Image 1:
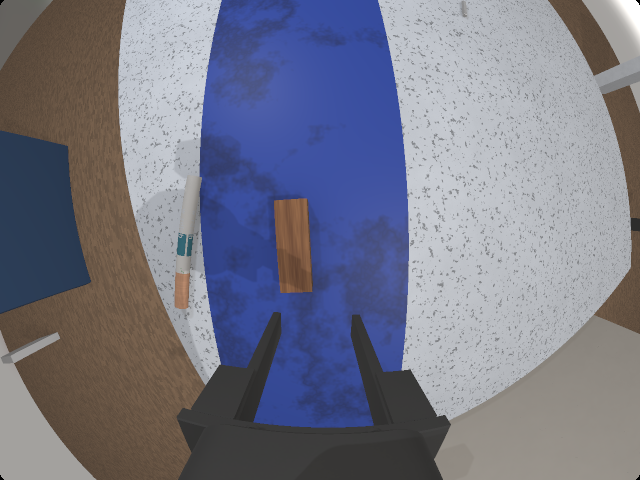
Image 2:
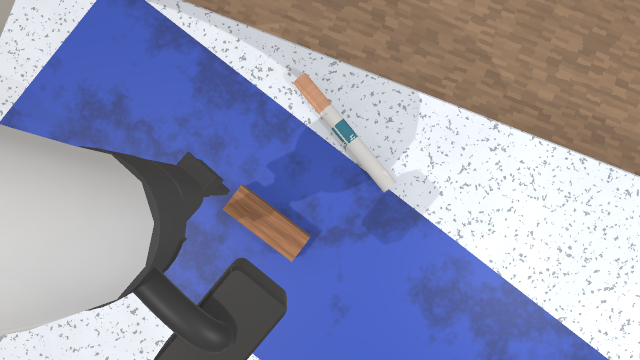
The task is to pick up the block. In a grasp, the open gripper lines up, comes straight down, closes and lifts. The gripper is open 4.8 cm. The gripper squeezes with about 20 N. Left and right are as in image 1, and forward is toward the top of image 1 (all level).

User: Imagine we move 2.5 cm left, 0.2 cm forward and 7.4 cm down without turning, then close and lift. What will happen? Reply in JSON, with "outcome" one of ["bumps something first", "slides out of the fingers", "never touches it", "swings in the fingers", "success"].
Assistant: {"outcome": "success"}

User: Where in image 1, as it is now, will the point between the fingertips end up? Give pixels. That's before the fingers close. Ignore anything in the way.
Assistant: (290, 290)

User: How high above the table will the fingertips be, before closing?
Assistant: 0.8 cm

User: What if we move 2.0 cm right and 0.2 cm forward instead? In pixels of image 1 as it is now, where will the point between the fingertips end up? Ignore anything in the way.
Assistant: (345, 321)

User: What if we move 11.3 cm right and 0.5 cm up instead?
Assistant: (466, 317)

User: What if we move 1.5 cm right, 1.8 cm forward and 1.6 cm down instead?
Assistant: (337, 292)

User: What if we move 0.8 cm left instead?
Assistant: (304, 324)
